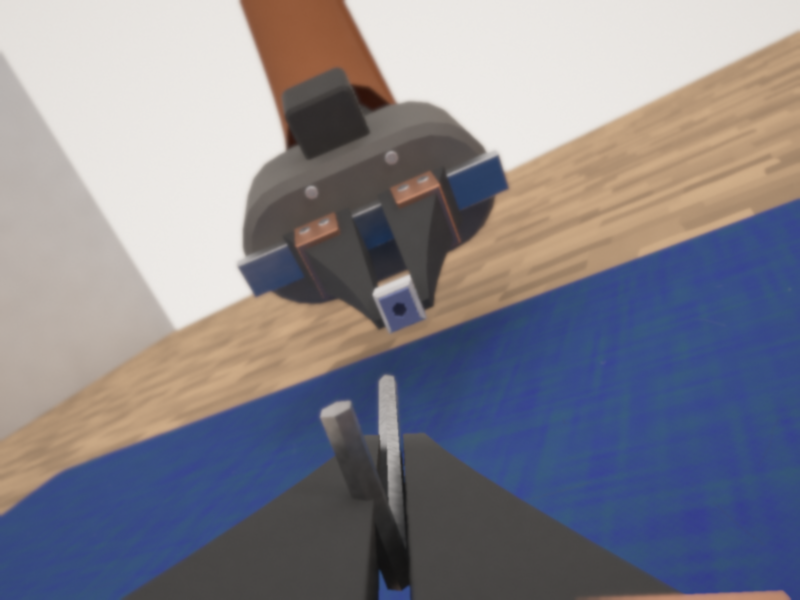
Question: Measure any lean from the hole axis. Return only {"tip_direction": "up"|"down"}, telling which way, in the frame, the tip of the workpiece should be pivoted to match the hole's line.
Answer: {"tip_direction": "down"}
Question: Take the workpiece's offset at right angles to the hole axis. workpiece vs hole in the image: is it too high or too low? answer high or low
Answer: low
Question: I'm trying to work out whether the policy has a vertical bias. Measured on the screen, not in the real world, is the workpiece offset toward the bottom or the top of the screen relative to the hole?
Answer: Bottom
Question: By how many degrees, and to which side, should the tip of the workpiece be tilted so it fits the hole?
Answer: 2° to the right
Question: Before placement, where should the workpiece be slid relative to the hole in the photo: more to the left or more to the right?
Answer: It should be slid more to the right.
